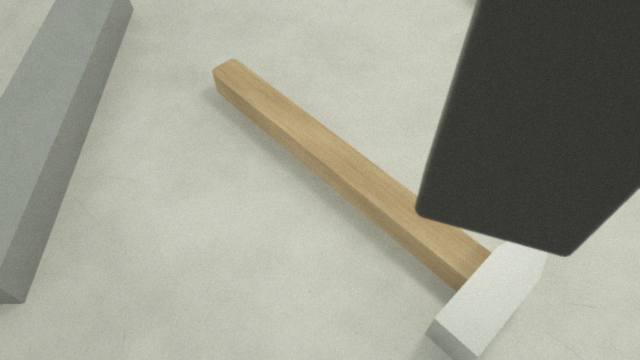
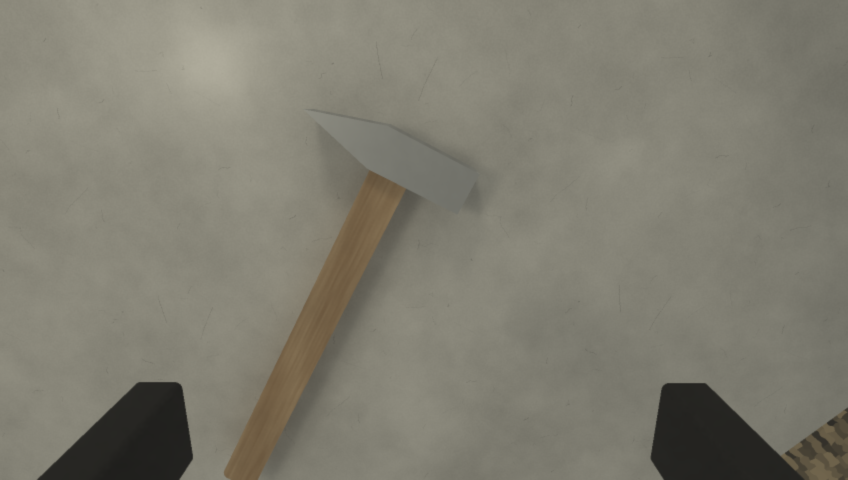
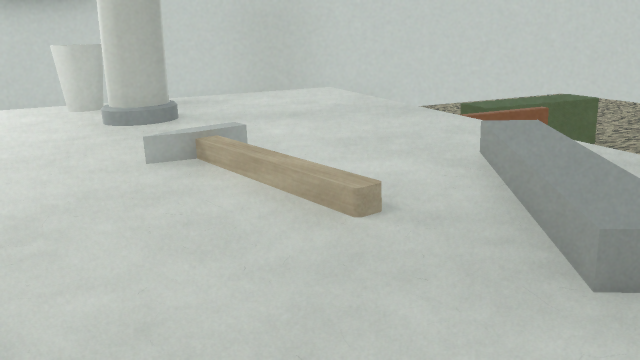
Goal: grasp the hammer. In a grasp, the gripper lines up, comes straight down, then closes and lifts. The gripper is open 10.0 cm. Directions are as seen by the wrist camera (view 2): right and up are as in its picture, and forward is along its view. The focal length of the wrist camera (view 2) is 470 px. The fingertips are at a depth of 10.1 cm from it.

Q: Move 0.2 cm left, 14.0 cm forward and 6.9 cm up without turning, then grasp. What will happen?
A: It's held firmly, and lifts cleanly.

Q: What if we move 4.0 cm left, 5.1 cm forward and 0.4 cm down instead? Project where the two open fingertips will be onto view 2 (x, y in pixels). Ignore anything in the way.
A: (142, 374) and (453, 375)

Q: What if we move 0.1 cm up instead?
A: (189, 418) and (654, 418)

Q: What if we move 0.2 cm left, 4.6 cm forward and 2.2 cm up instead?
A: (257, 295) and (577, 295)

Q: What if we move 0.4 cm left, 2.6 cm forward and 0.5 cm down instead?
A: (221, 401) and (592, 402)

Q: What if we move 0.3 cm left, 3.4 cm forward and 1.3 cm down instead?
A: (239, 421) and (586, 421)

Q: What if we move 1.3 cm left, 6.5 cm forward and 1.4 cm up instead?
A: (242, 312) and (526, 312)

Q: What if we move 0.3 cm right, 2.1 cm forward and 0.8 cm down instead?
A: (238, 422) and (626, 423)
